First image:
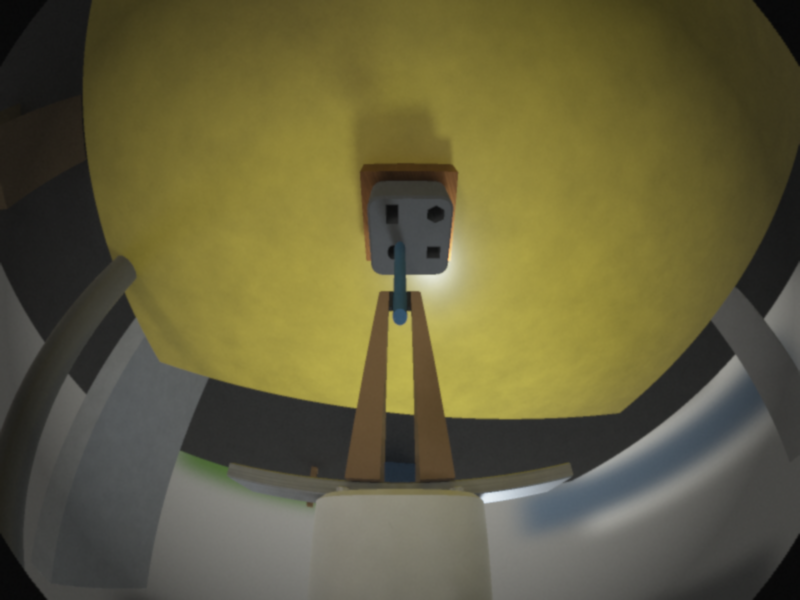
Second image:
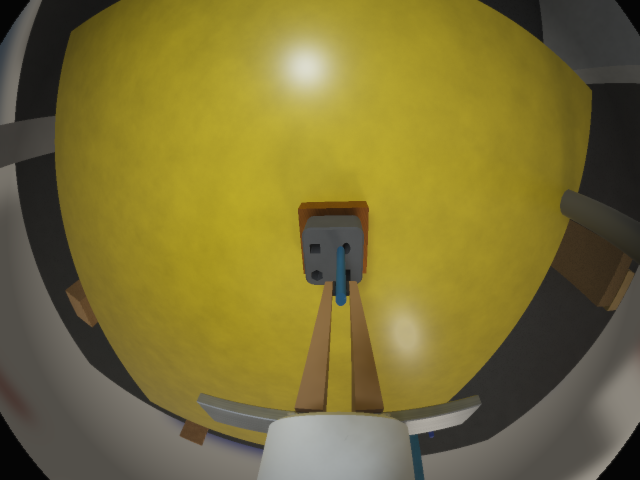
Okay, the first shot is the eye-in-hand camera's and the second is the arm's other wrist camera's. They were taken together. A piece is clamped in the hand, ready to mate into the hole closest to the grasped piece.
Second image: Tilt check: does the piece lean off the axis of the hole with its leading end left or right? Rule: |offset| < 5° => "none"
none
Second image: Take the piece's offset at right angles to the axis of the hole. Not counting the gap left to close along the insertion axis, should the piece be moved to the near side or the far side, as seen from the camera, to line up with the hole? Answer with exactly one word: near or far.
near
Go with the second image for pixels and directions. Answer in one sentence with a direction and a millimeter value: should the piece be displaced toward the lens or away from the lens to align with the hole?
It should be displaced 3.4 mm toward the lens.
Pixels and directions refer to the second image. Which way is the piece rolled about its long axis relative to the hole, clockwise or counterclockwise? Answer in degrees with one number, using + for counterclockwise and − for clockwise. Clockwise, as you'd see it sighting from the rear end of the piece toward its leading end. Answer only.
0
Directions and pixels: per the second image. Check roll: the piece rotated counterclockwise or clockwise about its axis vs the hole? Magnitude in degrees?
0°
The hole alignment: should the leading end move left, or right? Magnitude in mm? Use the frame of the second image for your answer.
Right, 5.6 mm
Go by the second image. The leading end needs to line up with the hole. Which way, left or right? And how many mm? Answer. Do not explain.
Right, 5.6 mm
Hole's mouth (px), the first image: (392, 252)
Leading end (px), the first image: (400, 248)
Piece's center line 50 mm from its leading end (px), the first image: (400, 288)
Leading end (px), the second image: (340, 251)
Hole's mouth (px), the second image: (346, 248)
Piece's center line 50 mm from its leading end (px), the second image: (340, 279)
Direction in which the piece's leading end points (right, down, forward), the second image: [0.07, -0.37, 0.93]
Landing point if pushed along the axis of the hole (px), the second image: (340, 251)
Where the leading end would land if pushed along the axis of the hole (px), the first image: (400, 248)
